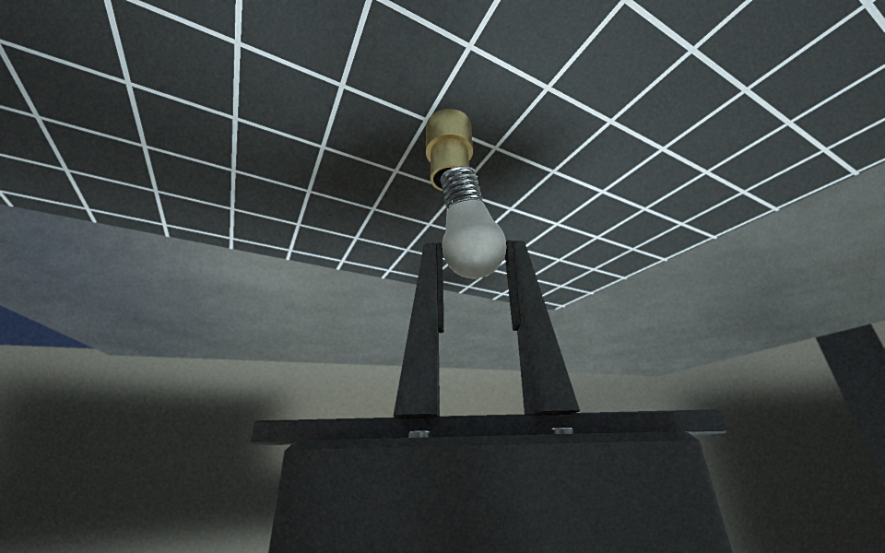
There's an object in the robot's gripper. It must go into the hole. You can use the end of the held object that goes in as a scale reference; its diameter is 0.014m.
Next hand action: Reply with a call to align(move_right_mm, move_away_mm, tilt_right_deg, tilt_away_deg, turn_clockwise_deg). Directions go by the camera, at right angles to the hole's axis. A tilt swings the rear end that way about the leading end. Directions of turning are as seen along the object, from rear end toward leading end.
align(-3.1, 15.9, -10, -11, 0)
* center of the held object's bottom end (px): [457, 175]
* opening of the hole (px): [450, 179]
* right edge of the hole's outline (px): [467, 178]
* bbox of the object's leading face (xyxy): [440, 165, 475, 184]
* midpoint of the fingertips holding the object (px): [473, 245]
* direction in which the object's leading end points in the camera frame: [-0.19, -0.95, 0.26]
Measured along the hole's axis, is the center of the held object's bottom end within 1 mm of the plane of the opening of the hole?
no
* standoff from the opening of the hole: 11.7 mm
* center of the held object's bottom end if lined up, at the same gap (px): [450, 201]
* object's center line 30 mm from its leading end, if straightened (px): [460, 244]
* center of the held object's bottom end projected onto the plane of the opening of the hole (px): [456, 151]
